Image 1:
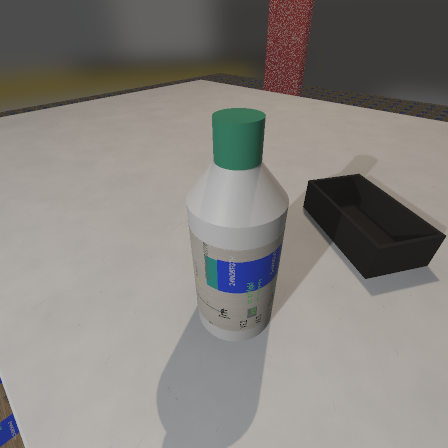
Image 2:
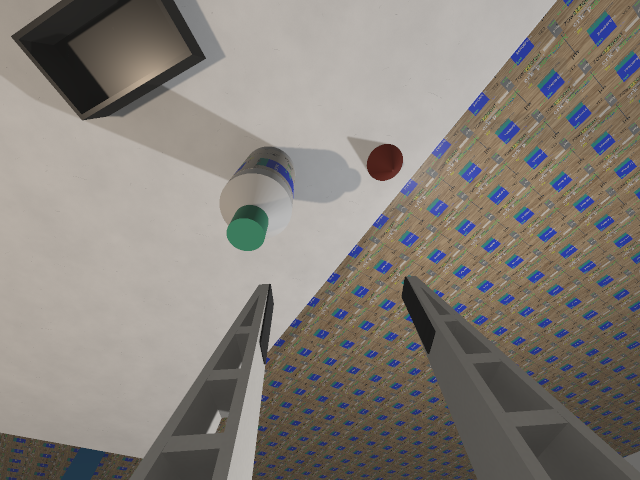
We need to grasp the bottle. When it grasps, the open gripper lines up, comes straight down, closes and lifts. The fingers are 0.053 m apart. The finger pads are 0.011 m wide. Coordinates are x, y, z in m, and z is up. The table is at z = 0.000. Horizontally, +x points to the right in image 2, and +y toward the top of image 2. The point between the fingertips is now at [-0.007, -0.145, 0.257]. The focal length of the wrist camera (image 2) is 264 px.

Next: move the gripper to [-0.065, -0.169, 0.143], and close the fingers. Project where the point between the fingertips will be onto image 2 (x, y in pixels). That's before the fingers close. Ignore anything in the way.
[250, 222]

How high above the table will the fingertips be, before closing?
0.143 m

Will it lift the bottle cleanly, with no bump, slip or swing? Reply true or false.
true

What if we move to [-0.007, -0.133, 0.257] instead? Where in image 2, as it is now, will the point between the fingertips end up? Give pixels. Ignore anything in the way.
[339, 266]

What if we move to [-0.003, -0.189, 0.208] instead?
[334, 293]

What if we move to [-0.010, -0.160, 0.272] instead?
[334, 348]

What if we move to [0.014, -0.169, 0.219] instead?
[366, 277]
